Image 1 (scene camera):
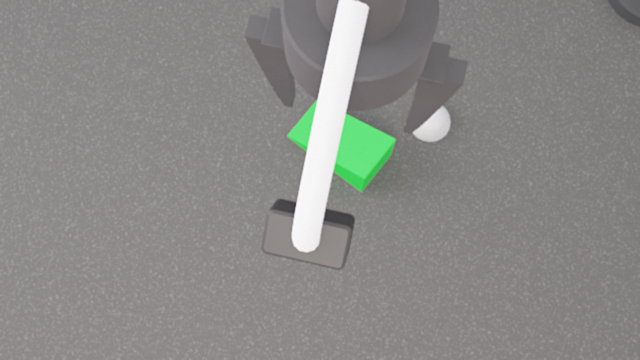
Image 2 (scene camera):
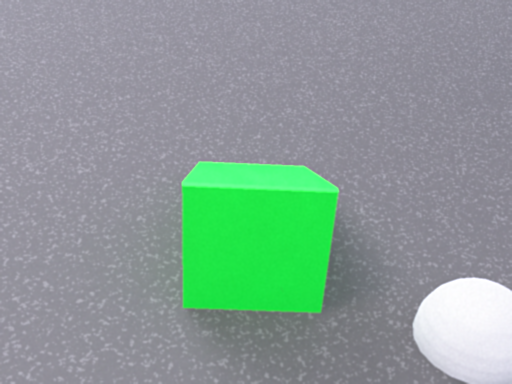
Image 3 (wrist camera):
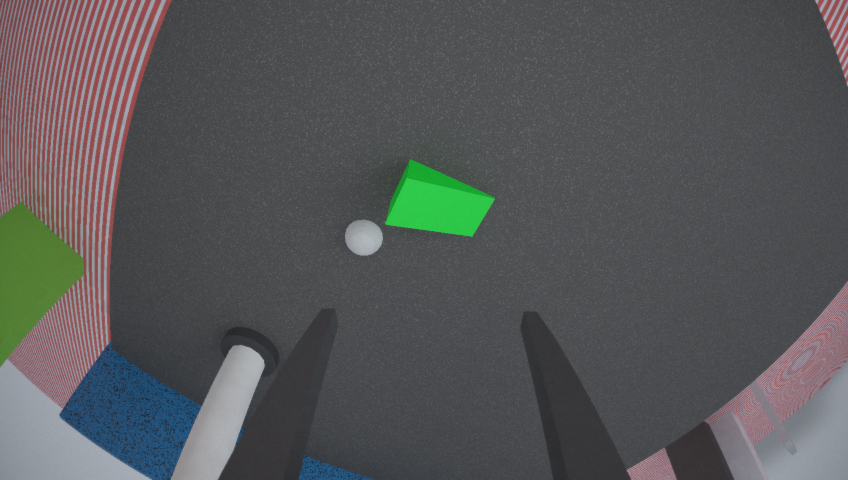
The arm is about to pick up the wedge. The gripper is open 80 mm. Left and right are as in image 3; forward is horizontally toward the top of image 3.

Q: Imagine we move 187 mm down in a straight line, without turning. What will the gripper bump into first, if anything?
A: Nothing
